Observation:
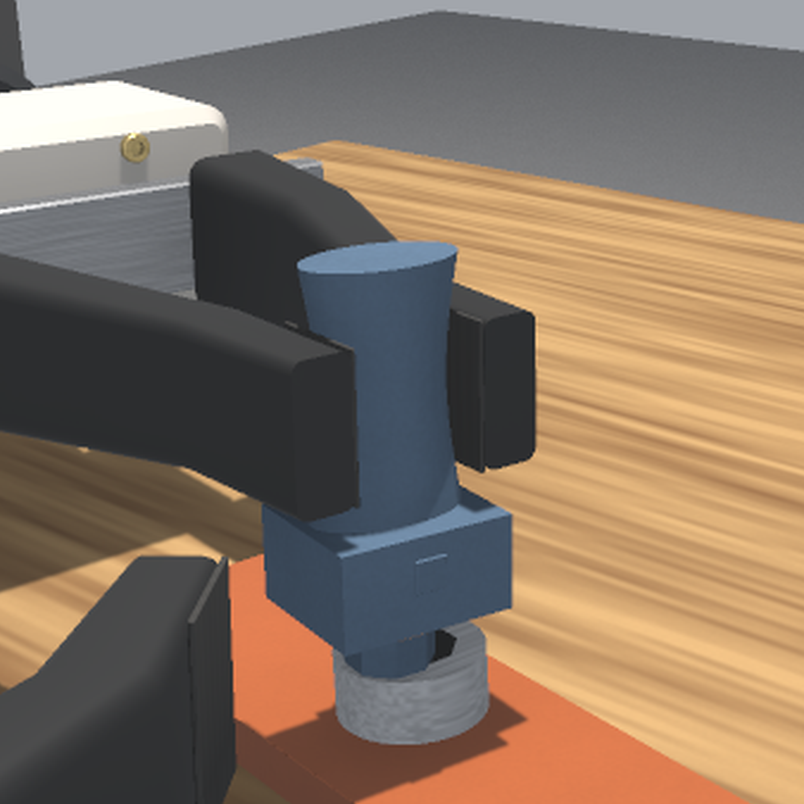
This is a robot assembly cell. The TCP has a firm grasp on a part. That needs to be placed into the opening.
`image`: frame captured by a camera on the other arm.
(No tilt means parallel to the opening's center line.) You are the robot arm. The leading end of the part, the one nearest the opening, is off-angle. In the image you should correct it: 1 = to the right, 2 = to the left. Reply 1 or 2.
1
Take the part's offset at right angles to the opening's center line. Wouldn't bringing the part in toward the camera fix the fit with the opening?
No
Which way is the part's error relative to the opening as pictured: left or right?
Left
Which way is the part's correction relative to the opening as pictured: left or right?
Right
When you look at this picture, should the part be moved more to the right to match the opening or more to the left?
right
